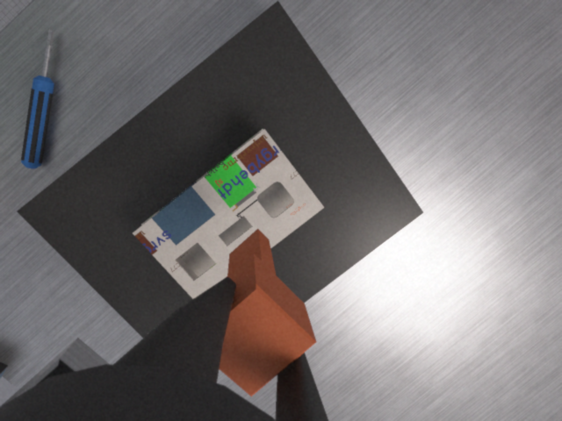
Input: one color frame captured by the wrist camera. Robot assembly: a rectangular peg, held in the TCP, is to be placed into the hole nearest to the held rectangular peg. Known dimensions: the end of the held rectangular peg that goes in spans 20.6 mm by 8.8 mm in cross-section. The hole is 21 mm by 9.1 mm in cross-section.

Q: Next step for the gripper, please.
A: Tilt the rectangular peg's back end 3 deg toward the top of the picture, pivoting on its tip. Roll it 5 deg clockwise, as seen from its back end. Shift the rectangular peg 8.1 mm left and 3.2 mm toward the bottom of the picture. Then guide it straight in.
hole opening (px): (235, 231)
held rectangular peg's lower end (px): (249, 246)
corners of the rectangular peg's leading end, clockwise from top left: (229, 253), (257, 228), (269, 239), (240, 264)
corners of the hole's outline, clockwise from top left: (218, 235), (243, 215), (252, 226), (227, 246)
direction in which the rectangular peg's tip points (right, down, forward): [-0.10, -0.26, 0.96]
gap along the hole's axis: 44.7 mm
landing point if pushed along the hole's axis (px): (248, 225)
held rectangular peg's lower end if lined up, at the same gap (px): (234, 253)
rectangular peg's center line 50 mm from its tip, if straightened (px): (251, 283)
